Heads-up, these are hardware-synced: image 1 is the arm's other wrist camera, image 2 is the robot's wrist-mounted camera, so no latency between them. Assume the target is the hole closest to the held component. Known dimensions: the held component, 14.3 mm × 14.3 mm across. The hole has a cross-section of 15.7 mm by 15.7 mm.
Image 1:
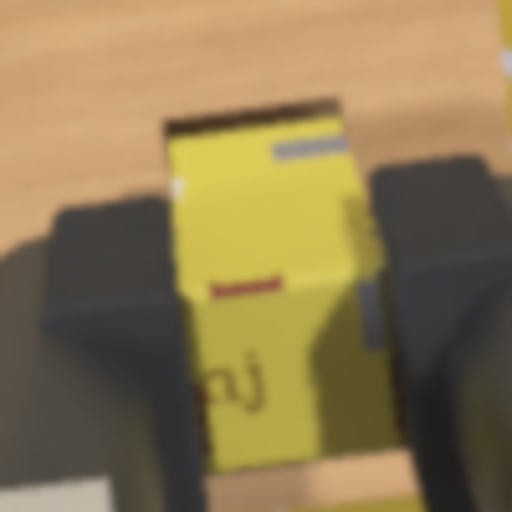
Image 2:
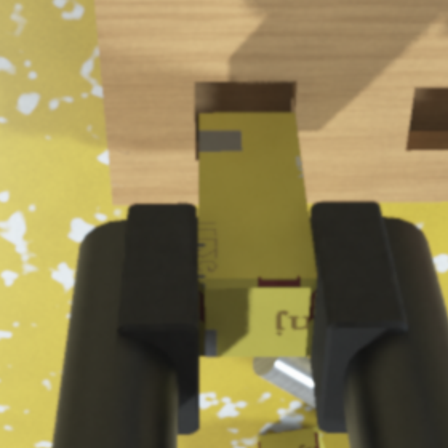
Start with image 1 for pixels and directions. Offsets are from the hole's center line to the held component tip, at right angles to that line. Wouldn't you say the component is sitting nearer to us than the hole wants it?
Yes

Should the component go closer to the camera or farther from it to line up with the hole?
Farther
